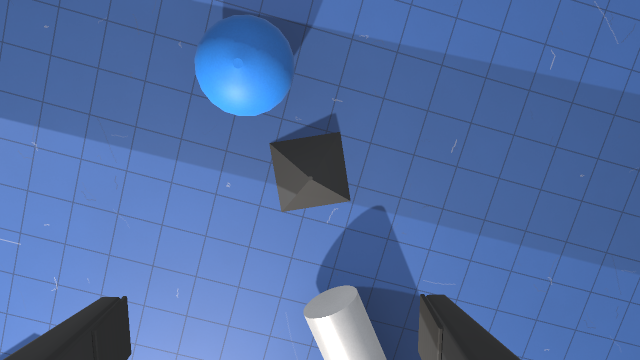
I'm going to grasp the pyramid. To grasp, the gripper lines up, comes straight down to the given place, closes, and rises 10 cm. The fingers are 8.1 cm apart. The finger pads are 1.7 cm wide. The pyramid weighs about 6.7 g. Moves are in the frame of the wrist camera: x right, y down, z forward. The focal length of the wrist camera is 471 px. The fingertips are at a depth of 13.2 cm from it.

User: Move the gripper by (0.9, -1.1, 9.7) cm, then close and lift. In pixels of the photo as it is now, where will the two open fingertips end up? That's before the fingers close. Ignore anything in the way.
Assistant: (229, 240) and (396, 239)

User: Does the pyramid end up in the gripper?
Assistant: No

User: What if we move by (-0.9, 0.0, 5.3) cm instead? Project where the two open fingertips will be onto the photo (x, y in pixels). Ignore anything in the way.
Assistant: (161, 283) and (367, 281)

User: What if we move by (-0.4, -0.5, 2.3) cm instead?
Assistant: (146, 288) and (392, 286)

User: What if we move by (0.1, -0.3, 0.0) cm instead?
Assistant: (133, 312) and (422, 310)

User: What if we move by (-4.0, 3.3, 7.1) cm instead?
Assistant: (104, 350) and (293, 348)

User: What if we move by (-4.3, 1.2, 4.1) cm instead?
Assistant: (56, 324) and (278, 322)

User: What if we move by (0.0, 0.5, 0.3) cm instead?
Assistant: (134, 340) and (416, 337)

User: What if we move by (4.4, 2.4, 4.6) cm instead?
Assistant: (297, 350) and (510, 348)
